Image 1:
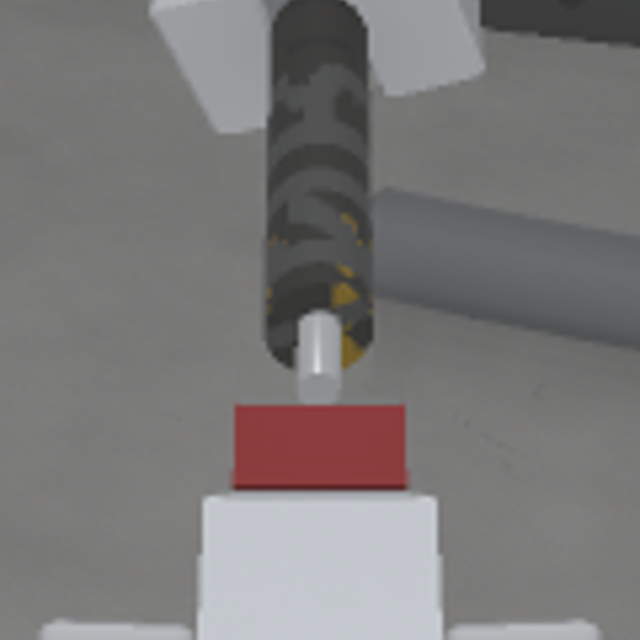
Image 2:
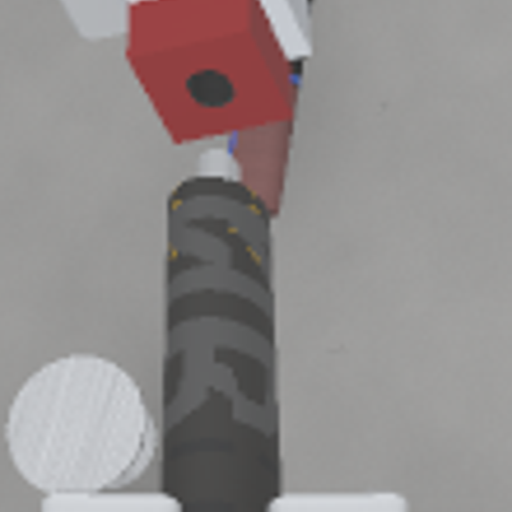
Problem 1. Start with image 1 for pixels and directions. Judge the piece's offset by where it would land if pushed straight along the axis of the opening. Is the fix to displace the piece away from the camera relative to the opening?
No
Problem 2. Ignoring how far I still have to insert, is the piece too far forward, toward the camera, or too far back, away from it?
It's too far back.
